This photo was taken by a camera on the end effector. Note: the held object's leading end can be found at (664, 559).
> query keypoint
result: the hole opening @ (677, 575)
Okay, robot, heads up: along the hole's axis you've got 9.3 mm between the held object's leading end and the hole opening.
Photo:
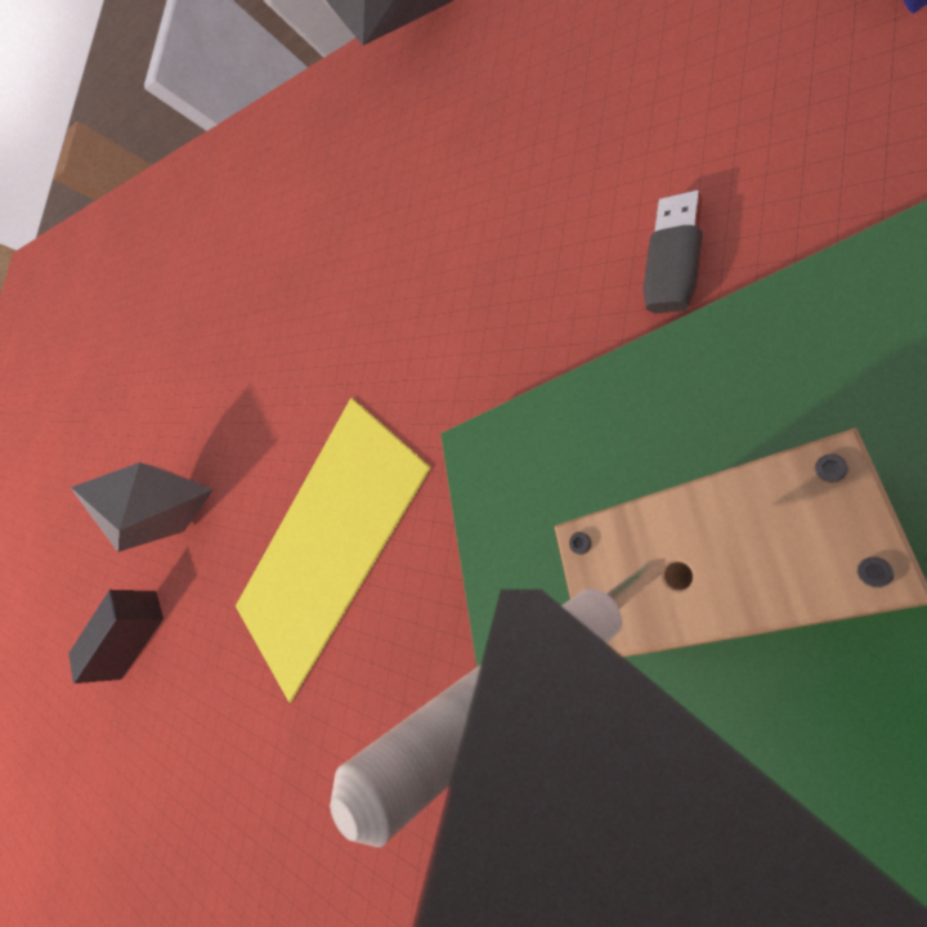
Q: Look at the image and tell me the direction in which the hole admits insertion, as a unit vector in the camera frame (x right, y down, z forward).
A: [0.60, 0.21, 0.77]

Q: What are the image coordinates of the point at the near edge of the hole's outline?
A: (692, 578)

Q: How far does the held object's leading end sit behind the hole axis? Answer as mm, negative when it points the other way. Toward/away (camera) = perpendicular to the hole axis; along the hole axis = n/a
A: -0.3

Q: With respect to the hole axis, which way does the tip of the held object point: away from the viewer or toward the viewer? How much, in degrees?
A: 3 degrees toward

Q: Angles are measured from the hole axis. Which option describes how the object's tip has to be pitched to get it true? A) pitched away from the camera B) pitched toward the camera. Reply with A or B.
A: A

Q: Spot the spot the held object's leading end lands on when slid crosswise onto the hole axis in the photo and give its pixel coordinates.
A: (660, 573)

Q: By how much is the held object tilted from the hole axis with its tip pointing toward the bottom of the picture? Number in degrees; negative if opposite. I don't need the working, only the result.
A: -24

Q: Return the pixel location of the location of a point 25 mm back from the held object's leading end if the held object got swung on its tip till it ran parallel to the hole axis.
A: (604, 546)

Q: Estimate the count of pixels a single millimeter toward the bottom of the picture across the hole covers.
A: 5.5
